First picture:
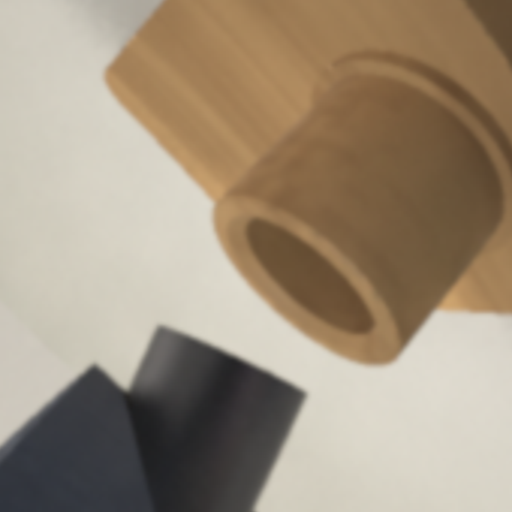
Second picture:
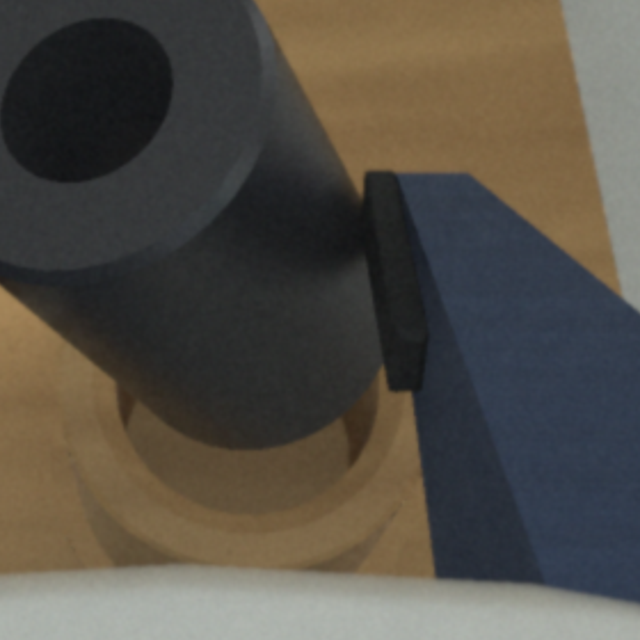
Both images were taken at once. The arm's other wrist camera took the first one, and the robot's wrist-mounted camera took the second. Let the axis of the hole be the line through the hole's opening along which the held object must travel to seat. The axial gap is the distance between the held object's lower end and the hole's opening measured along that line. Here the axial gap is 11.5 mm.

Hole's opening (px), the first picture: (300, 287)
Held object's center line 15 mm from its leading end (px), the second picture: (179, 213)
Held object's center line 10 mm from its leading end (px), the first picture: (195, 440)
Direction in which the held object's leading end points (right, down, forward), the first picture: [0.42, -0.91, -0.05]
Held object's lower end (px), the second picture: (255, 306)
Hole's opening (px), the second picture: (248, 374)
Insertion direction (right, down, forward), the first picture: [0.66, -0.74, 0.11]
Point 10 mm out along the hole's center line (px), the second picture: (255, 328)
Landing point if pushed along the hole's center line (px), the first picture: (296, 287)
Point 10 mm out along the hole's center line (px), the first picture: (244, 350)
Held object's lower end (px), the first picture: (232, 359)
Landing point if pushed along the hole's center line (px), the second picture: (246, 361)
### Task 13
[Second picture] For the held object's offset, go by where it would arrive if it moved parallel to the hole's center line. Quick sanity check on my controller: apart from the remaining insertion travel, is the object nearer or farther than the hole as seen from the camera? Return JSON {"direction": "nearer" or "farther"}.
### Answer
{"direction": "farther"}
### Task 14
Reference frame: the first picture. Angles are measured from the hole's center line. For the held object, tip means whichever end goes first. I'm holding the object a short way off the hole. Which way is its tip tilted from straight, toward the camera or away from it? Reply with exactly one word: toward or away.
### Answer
toward
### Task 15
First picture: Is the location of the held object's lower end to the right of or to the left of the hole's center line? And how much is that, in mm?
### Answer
Left, 0.3 mm
